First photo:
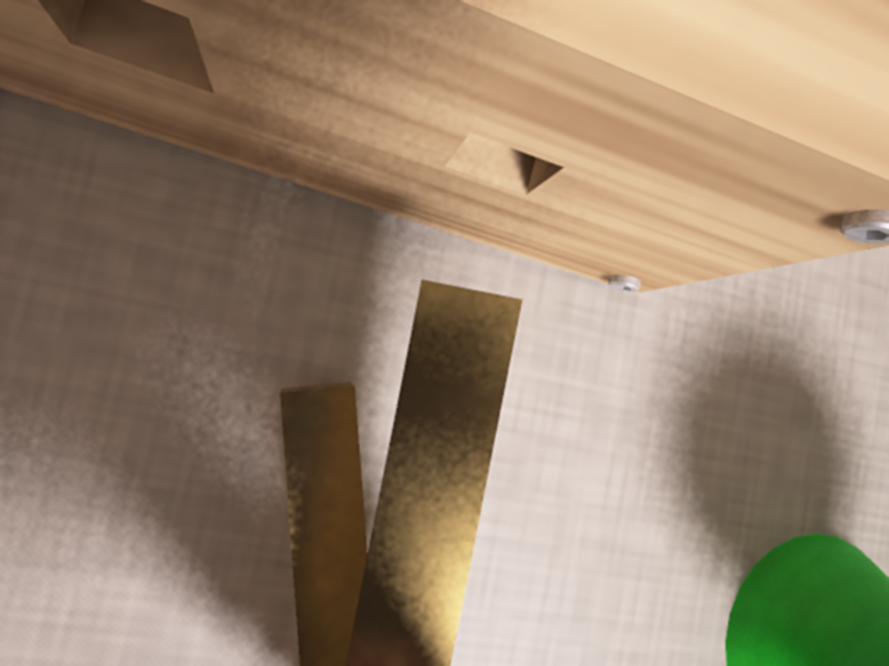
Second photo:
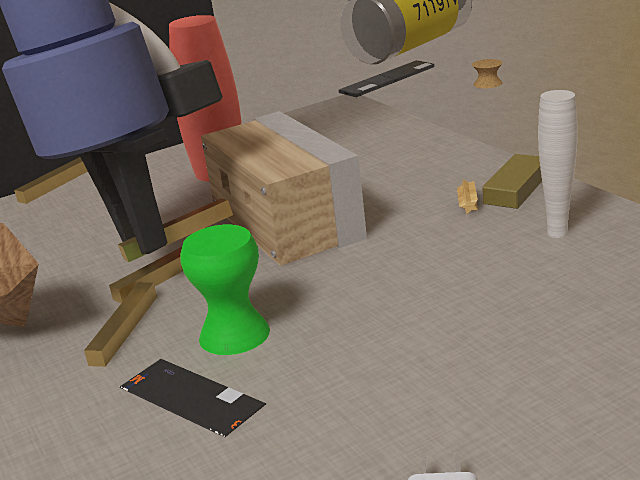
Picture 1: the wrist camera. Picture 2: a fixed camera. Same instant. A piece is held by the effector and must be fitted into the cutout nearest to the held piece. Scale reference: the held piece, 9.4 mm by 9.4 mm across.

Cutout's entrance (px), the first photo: (501, 166)
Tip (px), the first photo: (468, 292)
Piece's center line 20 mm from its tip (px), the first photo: (429, 491)
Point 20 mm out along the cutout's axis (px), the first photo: (452, 358)
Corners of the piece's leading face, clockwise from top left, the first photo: (421, 279), (522, 299), (508, 303), (422, 286)
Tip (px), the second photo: (227, 206)
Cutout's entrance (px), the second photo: (248, 199)
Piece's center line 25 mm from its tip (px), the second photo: (188, 223)
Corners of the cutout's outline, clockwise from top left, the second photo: (243, 189), (250, 194), (252, 210), (246, 204)
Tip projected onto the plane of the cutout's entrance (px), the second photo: (248, 200)
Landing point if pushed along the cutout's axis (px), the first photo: (500, 167)
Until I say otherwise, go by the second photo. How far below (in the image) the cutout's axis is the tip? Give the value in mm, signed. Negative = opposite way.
0
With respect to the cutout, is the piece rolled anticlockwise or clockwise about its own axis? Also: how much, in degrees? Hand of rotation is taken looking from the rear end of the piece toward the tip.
Anticlockwise, 11.5 degrees
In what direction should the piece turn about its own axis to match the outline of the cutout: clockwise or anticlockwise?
Clockwise
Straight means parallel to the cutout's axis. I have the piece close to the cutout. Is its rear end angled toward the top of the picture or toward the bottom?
Bottom
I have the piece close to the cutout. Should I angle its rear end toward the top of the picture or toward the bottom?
Top
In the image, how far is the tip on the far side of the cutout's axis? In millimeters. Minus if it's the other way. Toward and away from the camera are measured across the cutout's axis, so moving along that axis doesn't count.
0
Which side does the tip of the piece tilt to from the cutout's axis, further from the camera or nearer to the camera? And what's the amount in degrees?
Further, 2.0 degrees
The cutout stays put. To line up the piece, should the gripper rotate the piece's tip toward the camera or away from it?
Rotate the tip 2.0° toward the camera.
